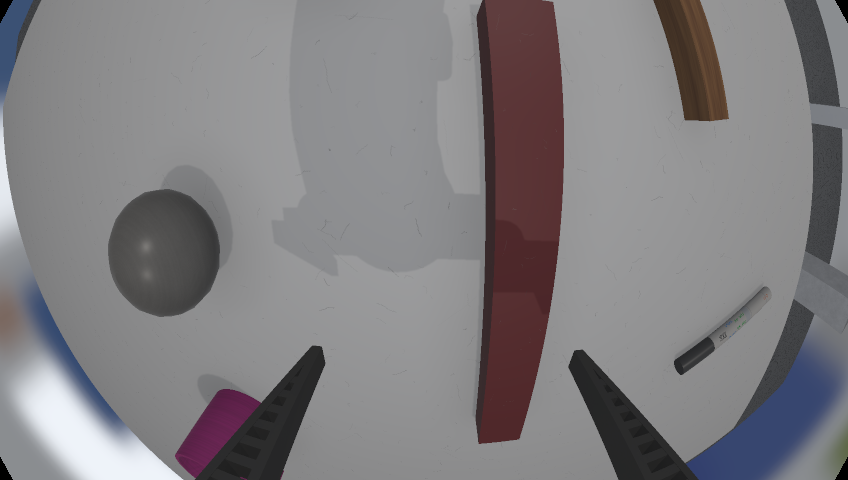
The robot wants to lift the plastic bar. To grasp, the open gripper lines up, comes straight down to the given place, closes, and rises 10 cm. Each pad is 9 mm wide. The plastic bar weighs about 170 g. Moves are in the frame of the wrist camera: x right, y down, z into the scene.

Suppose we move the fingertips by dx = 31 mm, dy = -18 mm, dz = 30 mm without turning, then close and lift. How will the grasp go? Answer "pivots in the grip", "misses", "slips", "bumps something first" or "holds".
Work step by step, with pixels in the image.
Open fingertips: (406, 299) and (598, 299)
Their height above the table: 21 mm
Way in: clear.
The fingers overlap it by 4 mm from their tips.
Width at the pads: 30 mm
Once gripped, the pads press on it head-on.
Weight: about 170 g
Center of mass: (517, 277), 9 mm horizontally from the middle of where it's gripped
The pads can hold that.
Answer: holds
